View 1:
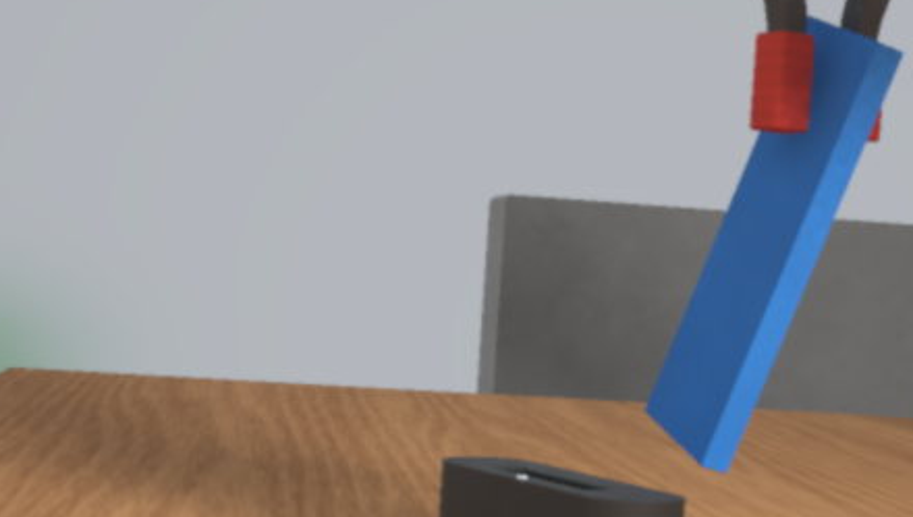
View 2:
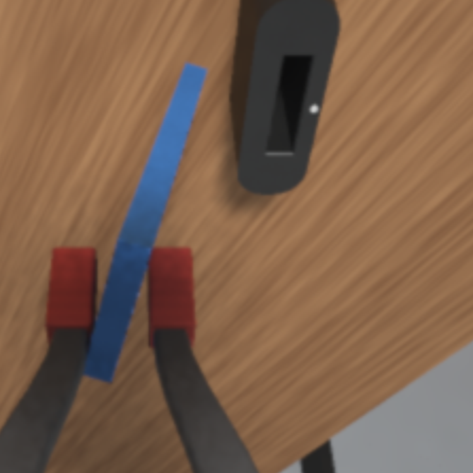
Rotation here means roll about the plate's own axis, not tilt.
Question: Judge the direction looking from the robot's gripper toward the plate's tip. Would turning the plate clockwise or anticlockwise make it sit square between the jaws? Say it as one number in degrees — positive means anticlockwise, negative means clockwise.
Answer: 14
